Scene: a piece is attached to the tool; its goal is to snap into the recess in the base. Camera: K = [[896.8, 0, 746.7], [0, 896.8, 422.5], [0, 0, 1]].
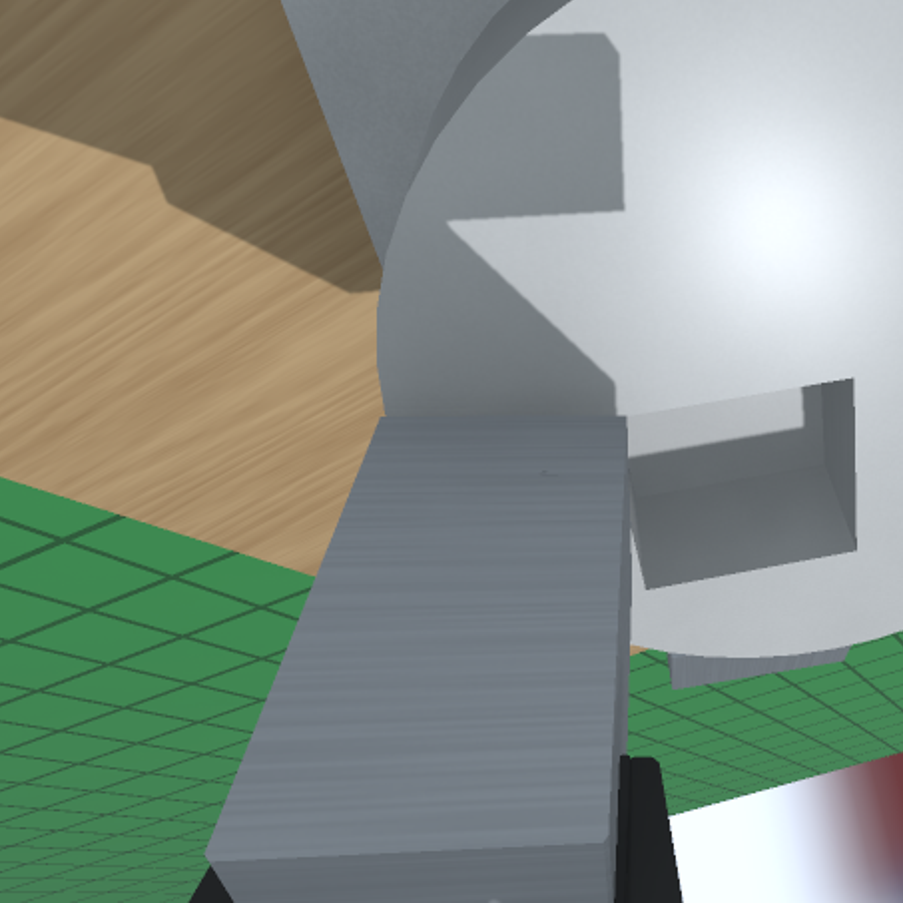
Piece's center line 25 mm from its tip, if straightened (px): (512, 612)
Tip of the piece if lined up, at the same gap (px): (745, 504)
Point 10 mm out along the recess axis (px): (751, 528)
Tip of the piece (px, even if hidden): (517, 502)

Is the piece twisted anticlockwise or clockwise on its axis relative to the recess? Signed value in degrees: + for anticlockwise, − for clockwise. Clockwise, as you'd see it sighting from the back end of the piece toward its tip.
-8

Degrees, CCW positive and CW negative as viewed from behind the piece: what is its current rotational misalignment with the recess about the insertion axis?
-8°

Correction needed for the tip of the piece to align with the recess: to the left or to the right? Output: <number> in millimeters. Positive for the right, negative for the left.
40.5

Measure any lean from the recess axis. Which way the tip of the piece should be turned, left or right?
It should be turned to the left.

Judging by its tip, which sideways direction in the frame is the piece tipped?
Right
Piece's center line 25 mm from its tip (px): (497, 613)
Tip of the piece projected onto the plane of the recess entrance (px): (518, 489)

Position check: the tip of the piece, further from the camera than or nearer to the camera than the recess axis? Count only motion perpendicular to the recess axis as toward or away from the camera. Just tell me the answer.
Nearer

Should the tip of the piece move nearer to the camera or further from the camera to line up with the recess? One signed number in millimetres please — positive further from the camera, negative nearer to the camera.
6.5
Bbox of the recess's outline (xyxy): [605, 377, 856, 590]
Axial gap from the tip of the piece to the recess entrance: 3.6 mm
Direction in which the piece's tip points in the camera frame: [-0.08, -0.61, 0.79]
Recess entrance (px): (742, 491)
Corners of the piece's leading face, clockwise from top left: (385, 416), (624, 416), (629, 575), (423, 579)
